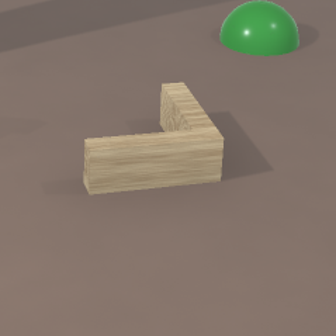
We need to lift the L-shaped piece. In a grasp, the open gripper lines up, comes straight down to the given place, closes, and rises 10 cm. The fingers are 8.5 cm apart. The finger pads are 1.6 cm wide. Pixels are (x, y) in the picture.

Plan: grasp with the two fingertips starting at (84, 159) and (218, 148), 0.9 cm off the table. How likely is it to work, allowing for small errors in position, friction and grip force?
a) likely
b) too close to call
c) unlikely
a
